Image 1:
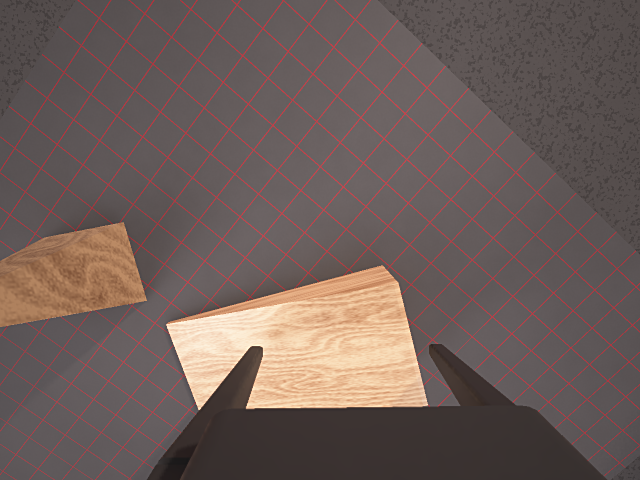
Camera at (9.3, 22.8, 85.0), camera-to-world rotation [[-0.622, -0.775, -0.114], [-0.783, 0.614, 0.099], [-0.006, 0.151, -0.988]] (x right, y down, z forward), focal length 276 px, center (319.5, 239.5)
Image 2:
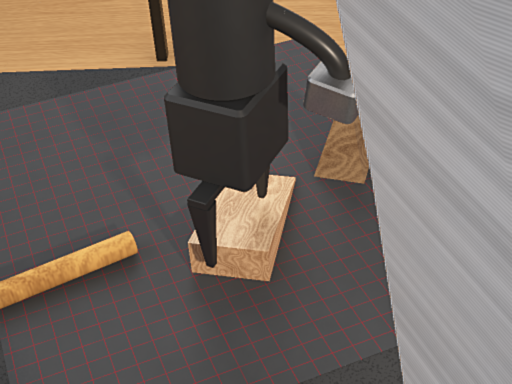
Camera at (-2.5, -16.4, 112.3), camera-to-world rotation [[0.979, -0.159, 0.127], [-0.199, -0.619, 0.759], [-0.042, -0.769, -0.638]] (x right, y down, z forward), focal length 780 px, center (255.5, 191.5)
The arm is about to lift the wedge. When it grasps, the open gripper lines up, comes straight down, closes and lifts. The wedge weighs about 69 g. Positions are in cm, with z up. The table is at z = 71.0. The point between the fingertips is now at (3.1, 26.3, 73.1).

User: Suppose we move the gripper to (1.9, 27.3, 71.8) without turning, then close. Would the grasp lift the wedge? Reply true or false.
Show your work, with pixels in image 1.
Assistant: Open fingertips: (268, 365) and (415, 363)
Their height above the table: 0.8 cm
Way in: a finger hits the wedge at (265, 369).
Answer: false
